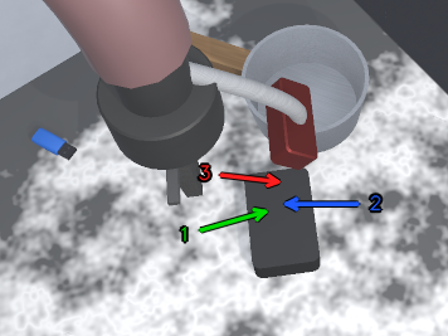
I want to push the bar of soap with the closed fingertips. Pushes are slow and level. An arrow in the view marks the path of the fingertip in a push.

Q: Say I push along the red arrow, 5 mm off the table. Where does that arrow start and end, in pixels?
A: From (221, 175) to (277, 181)

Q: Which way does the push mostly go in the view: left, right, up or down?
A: right

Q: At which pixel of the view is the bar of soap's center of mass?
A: (282, 221)

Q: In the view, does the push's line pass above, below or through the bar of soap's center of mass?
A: Above it

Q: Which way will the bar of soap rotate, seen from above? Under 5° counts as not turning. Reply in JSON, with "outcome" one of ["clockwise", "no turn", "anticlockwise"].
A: {"outcome": "clockwise"}
